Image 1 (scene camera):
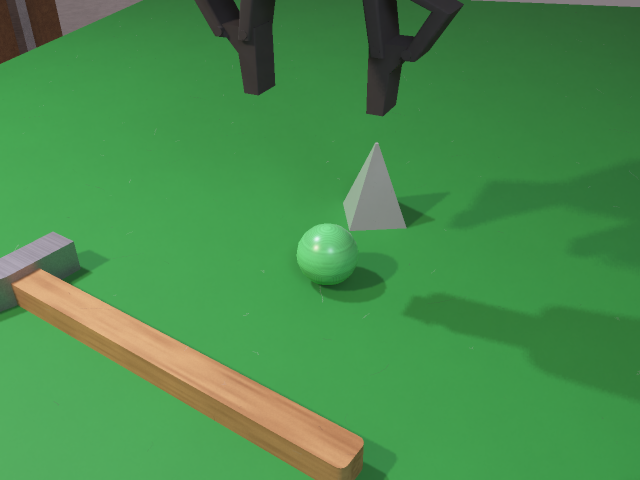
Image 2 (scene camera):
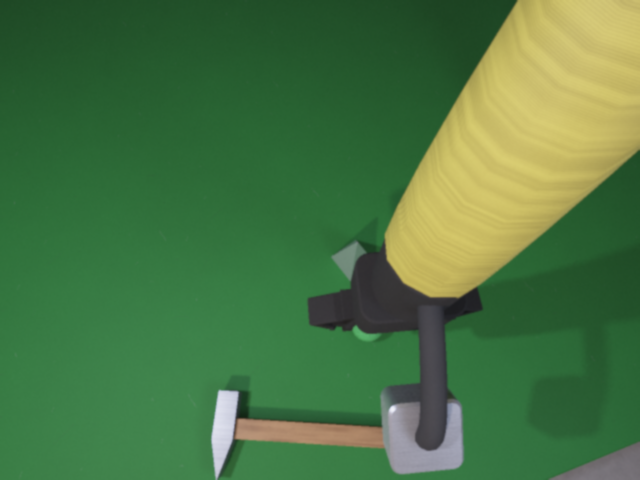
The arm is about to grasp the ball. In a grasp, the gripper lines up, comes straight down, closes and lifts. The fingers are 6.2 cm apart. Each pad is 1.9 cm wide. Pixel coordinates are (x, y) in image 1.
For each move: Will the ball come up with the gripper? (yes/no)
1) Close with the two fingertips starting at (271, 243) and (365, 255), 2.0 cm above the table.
yes
